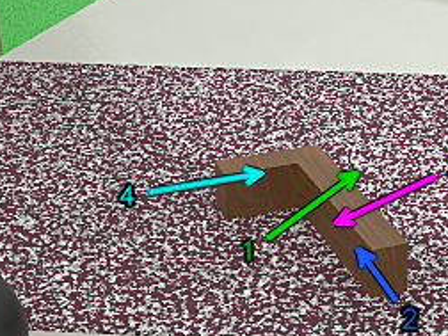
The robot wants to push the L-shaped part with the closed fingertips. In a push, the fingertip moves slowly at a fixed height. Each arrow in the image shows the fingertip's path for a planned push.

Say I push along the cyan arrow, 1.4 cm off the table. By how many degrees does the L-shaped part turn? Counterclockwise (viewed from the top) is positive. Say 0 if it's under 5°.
-24
